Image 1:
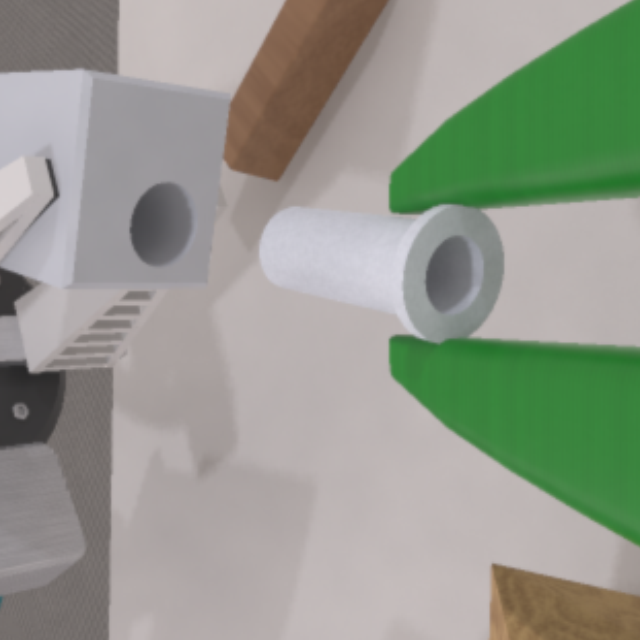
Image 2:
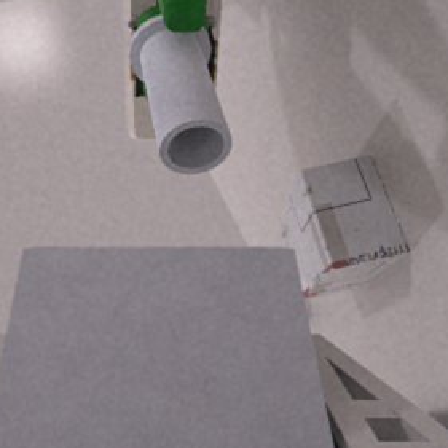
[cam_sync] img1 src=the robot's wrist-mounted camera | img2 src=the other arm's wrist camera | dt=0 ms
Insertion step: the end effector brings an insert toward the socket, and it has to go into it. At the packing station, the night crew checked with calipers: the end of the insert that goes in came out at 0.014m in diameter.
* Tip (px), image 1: [292, 247]
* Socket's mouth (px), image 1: [164, 225]
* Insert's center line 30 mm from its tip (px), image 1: [432, 271]
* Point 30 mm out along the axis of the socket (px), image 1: [275, 247]
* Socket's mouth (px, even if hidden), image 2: [183, 291]
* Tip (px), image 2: [195, 148]
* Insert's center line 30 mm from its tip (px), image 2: [171, 58]
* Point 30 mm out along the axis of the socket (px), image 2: [178, 151]
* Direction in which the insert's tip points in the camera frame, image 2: [0.14, 0.68, -0.72]
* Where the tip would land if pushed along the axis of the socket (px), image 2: [205, 291]
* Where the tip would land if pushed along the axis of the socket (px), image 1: [177, 225]
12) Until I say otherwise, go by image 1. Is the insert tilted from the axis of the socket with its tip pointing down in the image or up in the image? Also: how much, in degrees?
Down, 1°
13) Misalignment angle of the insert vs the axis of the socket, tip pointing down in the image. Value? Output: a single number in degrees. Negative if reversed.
+1
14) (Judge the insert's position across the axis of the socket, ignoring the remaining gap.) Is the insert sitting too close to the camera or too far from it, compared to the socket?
Too far
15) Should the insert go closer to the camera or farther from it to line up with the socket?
Closer
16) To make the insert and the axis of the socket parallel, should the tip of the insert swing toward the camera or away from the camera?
Toward
